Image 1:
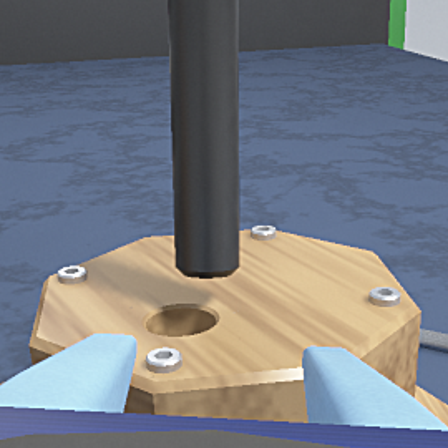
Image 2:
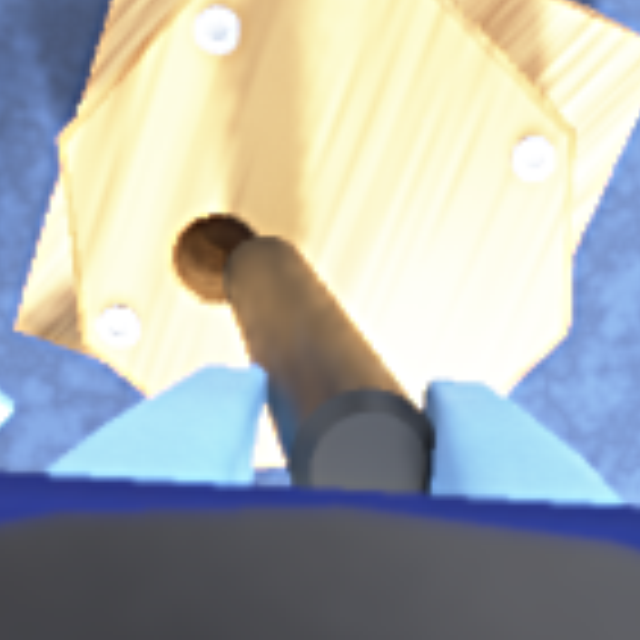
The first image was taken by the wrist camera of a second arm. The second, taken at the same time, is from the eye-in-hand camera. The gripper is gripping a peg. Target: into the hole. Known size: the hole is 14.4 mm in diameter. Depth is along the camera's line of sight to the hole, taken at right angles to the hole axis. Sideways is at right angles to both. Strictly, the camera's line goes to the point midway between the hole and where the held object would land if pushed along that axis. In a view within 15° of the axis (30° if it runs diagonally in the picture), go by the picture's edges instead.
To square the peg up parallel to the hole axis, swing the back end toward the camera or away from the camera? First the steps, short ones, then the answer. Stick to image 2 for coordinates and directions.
Tip at (265, 276)
50 mm back along its center line: (308, 356)
If it were straight, that would be at (229, 404)
The difference has a component of 67.4 px toward the camera
At about 8.03 px/mm, that's 67.4 / 8.03 = 8.4 mm
Its back end leans asin(8.4 / 50) = 10° that way, so its tip points away from the camera
Answer: away
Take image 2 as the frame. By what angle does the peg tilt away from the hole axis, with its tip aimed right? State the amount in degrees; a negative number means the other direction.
-8
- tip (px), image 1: (207, 274)
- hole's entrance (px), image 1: (180, 319)
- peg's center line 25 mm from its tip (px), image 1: (205, 149)
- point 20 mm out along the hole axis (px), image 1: (173, 225)
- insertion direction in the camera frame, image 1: [0.02, 0.89, 0.46]
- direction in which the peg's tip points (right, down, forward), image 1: [0.00, 0.96, 0.26]
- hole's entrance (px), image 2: (217, 259)
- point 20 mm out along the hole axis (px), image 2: (200, 298)
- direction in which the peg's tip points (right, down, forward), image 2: [-0.22, -0.27, 0.94]
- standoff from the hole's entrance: 7.3 mm
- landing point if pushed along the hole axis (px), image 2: (269, 263)
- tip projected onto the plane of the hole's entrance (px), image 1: (209, 306)
